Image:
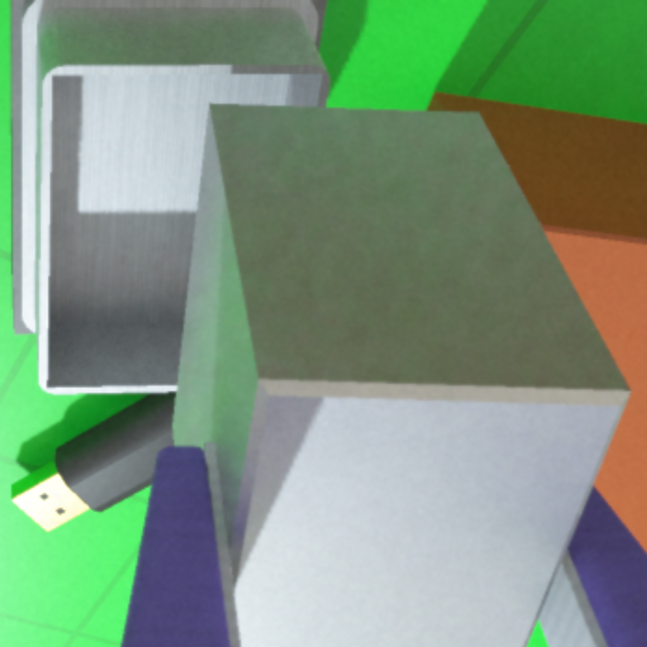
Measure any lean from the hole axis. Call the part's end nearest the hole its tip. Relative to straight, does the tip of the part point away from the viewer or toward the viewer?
away
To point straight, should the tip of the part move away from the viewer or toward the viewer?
toward
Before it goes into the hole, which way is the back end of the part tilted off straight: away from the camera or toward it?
The back end is tilted 4° toward the camera.
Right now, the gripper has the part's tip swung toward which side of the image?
Right
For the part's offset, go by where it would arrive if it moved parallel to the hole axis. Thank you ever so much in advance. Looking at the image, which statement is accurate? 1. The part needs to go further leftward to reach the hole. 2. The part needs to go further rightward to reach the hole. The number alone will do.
1
